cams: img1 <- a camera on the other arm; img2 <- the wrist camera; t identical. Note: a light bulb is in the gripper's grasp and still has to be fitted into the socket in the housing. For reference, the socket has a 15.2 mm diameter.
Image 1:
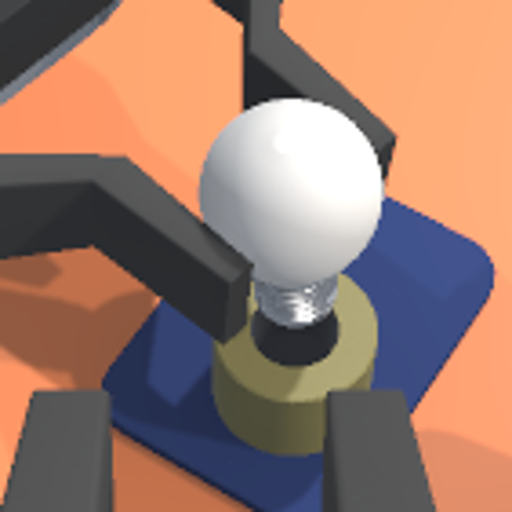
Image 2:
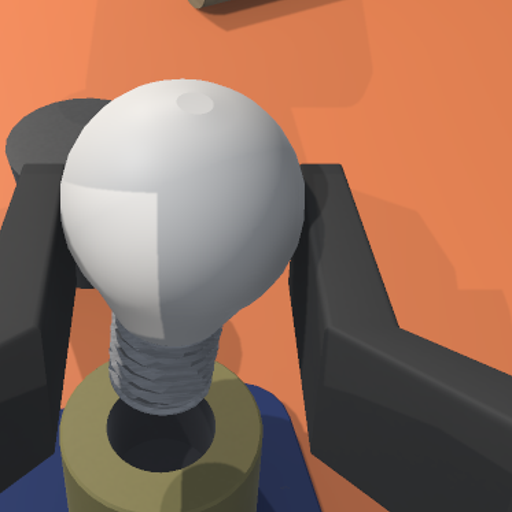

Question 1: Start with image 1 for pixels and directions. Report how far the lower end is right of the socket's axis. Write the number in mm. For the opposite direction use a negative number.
0

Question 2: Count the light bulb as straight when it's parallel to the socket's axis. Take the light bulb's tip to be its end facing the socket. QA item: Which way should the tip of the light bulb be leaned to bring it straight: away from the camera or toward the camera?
The tip should be leaned 4° toward the camera.

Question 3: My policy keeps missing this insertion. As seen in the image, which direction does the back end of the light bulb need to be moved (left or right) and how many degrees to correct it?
Right, 3 degrees

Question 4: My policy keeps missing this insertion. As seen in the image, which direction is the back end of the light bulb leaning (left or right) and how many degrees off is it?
Left, 3 degrees
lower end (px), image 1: (296, 291)
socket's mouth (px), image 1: (295, 328)
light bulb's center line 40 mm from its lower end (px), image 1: (288, 158)
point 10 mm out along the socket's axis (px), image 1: (297, 296)
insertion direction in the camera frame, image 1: [0.00, 0.48, 0.88]
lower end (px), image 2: (160, 374)
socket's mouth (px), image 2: (161, 424)
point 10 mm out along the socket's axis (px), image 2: (160, 379)
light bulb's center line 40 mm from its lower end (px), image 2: (191, 134)
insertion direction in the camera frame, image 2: [0.00, 0.77, 0.63]
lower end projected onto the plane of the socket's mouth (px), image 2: (161, 426)
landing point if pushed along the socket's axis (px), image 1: (293, 327)
